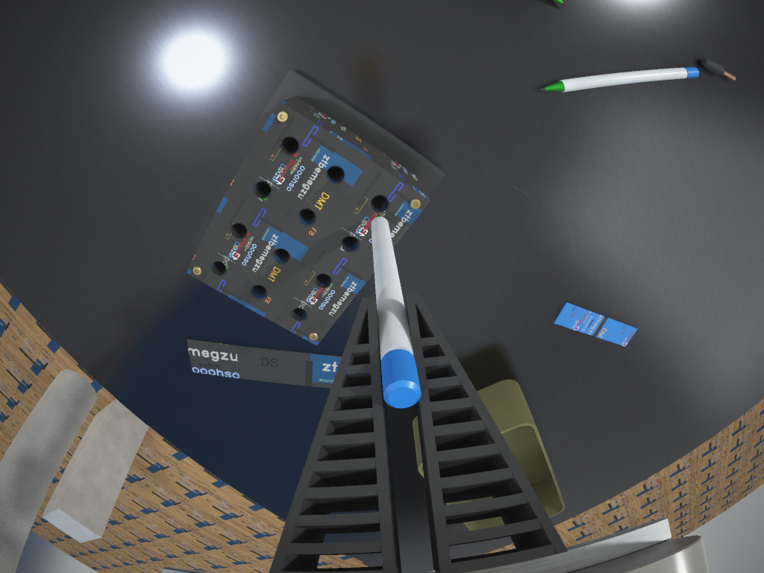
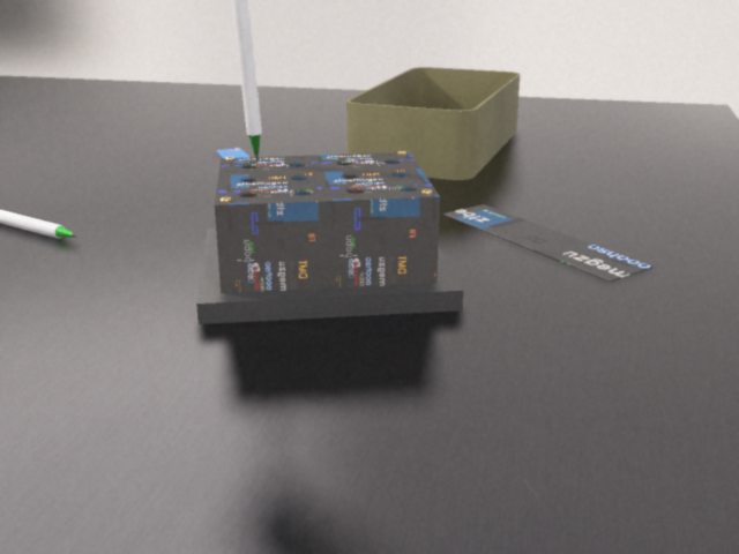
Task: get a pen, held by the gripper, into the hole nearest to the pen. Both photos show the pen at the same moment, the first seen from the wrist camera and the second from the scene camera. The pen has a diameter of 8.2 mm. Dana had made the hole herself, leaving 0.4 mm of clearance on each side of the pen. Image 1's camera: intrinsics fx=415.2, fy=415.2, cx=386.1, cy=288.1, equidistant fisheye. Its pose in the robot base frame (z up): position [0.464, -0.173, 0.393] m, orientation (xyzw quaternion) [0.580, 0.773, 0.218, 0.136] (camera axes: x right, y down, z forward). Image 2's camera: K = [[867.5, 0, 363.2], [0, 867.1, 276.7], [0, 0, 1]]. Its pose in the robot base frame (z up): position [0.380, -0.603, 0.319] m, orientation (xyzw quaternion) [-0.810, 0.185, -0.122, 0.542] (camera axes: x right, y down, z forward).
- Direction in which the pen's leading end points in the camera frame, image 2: [0.05, 0.91, 0.41]
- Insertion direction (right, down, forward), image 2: [0.00, 0.92, 0.38]
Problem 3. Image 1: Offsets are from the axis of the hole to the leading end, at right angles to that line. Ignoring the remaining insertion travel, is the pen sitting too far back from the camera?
Yes.
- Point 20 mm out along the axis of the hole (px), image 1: (380, 217)
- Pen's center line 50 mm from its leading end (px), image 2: (247, 71)
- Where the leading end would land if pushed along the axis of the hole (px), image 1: (378, 214)
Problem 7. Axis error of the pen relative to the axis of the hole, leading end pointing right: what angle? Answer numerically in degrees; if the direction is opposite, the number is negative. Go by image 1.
-0.9
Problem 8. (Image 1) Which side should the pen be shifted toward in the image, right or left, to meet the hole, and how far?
Right, 1.1 mm
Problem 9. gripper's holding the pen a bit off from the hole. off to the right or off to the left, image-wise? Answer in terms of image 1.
to the left
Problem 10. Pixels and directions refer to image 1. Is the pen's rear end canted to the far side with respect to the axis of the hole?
No
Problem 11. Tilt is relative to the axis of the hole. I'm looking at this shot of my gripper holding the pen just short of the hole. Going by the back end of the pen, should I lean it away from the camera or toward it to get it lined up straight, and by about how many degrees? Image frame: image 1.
Away from the camera, 3.0°
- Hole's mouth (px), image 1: (379, 204)
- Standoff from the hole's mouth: 1.8 mm
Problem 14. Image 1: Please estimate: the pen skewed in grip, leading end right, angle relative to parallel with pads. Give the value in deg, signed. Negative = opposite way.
-1.0
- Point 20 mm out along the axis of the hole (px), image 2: (247, 130)
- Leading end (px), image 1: (378, 215)
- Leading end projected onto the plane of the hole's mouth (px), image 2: (257, 164)
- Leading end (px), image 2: (257, 161)
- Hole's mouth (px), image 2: (249, 166)
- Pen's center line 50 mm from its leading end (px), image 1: (383, 251)
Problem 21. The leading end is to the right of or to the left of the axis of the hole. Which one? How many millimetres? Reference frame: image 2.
Right, 4.7 mm
